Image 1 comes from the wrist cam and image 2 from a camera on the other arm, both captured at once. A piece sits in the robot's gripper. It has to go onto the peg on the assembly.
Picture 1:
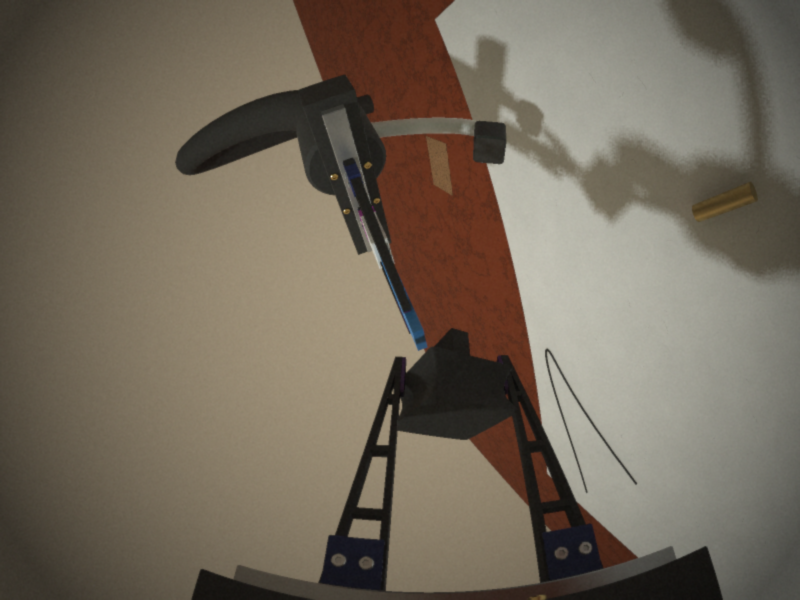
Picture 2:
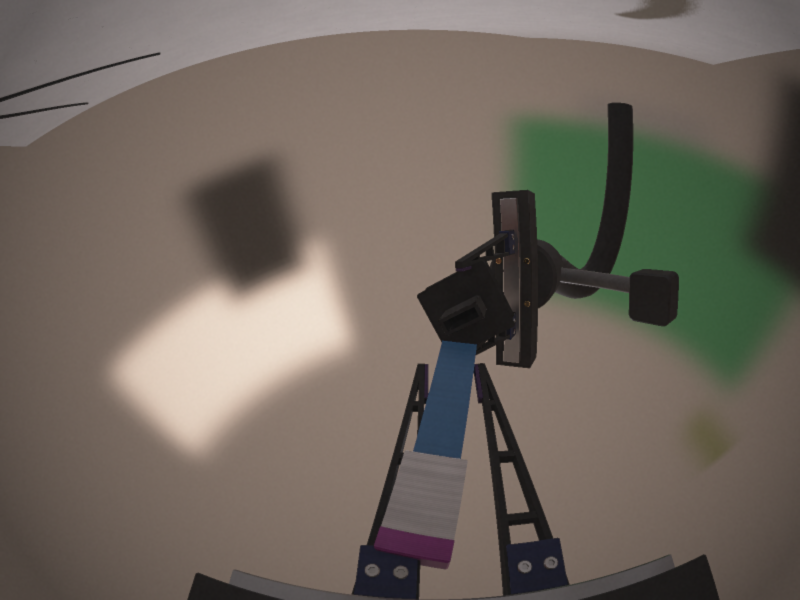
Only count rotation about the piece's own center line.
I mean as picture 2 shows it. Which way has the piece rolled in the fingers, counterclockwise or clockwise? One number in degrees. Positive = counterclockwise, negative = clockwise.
26

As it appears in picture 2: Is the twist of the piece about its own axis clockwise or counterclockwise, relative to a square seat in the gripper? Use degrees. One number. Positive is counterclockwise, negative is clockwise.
26

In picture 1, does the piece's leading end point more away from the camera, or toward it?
Away

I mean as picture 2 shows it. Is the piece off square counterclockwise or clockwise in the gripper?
Counterclockwise

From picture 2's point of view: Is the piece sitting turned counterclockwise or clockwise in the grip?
Counterclockwise
